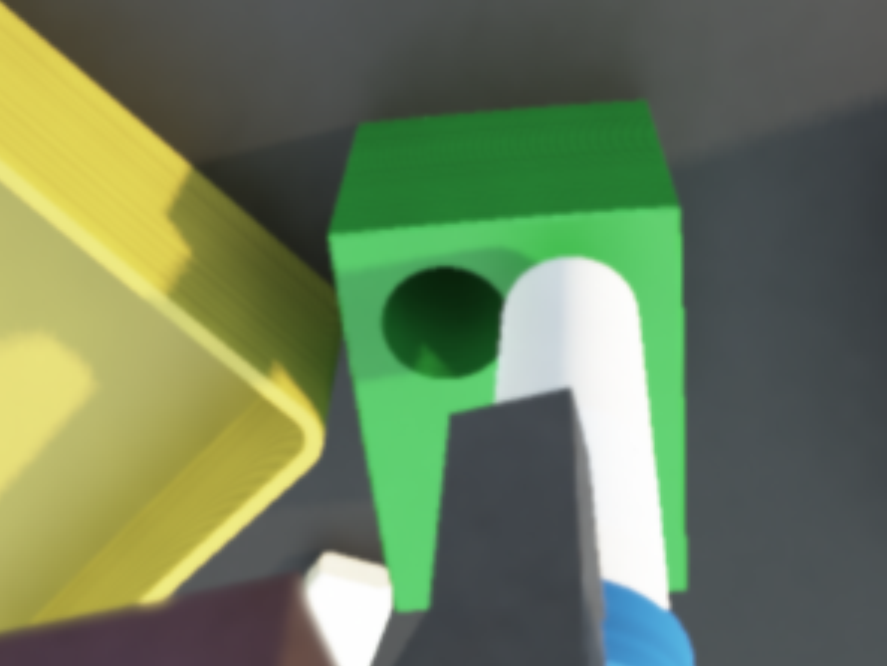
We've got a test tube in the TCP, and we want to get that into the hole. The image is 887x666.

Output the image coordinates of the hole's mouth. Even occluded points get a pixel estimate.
[445, 324]
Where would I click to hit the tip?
[570, 316]
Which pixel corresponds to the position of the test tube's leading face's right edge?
[629, 316]
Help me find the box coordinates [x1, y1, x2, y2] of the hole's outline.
[381, 266, 510, 379]
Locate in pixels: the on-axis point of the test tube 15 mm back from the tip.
[570, 365]
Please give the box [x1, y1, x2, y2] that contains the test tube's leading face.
[510, 261, 629, 368]
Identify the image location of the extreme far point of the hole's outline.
[448, 380]
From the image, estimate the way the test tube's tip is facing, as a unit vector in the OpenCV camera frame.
[0.01, -0.55, 0.84]
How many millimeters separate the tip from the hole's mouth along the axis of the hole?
8.1 mm
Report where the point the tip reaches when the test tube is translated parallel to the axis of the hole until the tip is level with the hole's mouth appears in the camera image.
[567, 289]
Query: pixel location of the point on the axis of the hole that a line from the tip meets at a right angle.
[444, 351]
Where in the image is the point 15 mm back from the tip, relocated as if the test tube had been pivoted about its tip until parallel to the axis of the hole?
[575, 370]
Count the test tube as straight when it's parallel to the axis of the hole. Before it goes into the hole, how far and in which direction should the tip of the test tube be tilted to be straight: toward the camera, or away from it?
3° toward the camera
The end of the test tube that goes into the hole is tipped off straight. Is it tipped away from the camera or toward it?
away
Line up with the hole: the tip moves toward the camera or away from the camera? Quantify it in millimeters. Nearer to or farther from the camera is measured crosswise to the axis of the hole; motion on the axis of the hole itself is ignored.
away, 5.5 mm
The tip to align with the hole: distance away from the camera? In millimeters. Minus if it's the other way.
5.5
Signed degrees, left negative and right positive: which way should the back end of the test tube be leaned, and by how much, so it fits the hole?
+3°
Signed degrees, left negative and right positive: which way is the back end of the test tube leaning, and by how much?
-3°
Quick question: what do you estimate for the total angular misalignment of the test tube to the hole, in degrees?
4°
